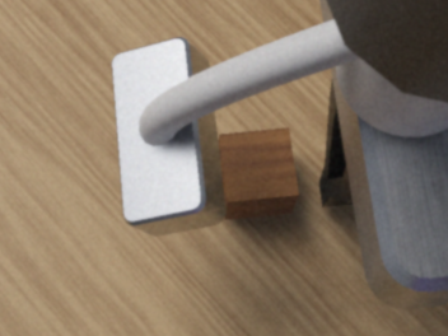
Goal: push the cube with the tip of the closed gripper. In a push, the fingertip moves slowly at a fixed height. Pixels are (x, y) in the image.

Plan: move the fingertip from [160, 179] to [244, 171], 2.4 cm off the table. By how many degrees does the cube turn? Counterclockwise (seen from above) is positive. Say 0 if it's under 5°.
0
